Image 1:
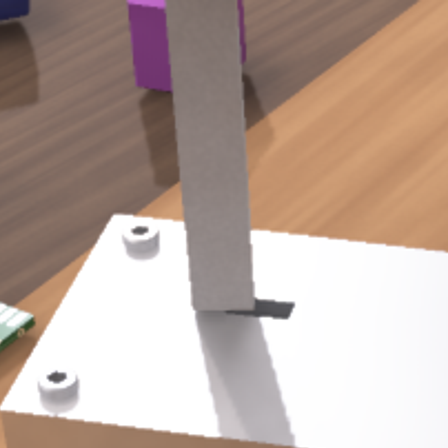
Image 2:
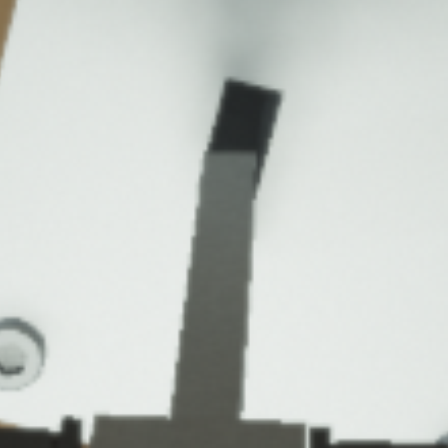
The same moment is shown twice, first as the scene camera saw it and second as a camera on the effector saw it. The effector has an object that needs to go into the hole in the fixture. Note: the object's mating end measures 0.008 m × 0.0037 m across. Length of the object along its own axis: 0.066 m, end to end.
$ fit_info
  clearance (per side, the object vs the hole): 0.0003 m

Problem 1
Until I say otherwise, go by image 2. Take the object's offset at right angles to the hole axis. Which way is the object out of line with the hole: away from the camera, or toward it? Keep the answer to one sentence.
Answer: It is out of line away from the camera.
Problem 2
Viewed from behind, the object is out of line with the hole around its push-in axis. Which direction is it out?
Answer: Counterclockwise
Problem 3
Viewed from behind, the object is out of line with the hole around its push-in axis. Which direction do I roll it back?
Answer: Clockwise
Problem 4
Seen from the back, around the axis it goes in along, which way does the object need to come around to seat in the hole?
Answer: Clockwise
